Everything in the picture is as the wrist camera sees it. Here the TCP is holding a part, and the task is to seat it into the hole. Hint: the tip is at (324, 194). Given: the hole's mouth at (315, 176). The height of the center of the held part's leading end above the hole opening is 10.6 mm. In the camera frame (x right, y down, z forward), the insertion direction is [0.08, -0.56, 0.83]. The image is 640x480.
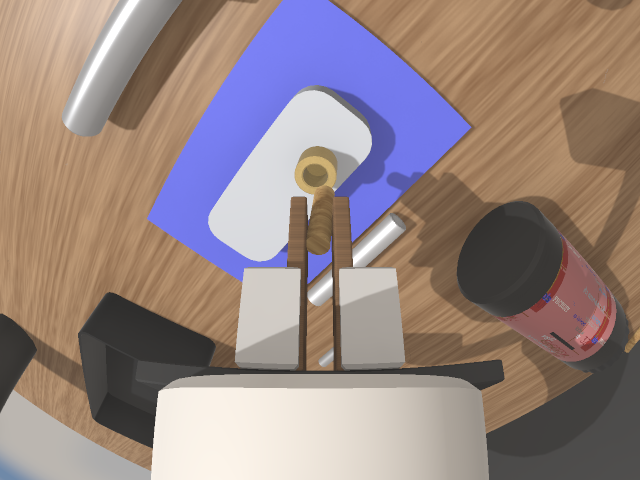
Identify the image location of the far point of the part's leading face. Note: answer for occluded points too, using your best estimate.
(322, 202)

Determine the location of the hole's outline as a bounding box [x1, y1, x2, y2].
[302, 164, 327, 187]

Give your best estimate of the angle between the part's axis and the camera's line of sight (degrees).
31 degrees

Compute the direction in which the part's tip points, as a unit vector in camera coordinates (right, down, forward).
[0.08, -0.62, 0.78]

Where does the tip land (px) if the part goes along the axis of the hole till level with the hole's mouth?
(326, 182)

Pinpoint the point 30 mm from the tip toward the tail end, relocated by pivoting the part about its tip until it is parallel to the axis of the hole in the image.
(317, 238)

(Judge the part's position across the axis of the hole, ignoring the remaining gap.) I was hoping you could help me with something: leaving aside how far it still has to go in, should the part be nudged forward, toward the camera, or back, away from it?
forward

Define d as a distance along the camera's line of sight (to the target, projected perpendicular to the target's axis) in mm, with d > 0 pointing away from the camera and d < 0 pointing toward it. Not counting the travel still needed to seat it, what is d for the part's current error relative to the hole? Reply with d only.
1.8

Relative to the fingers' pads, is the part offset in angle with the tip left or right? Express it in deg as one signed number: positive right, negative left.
4

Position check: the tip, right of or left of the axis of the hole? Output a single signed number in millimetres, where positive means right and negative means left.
4.9

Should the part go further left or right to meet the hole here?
left

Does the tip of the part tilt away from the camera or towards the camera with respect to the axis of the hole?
Towards
